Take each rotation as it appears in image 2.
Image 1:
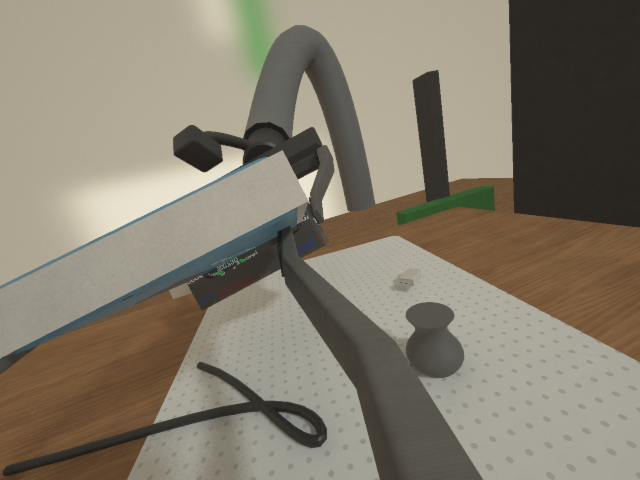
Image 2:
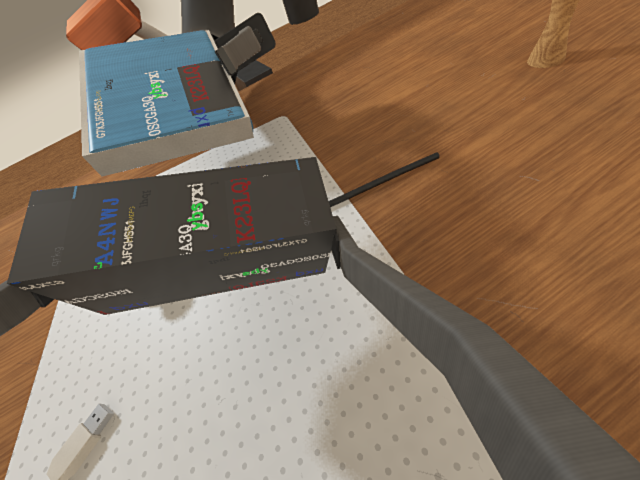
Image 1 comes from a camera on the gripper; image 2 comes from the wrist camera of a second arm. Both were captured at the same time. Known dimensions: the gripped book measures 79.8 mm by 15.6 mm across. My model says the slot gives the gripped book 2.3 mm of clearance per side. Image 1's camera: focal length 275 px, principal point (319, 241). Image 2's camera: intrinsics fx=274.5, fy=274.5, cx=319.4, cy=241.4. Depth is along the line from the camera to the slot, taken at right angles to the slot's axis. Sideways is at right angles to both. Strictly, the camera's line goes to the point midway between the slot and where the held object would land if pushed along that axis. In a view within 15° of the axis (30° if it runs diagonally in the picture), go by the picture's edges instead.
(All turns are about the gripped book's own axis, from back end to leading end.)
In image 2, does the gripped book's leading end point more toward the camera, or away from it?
toward
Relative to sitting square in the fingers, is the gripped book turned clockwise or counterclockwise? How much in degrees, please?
20° clockwise
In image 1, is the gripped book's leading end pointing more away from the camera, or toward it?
away
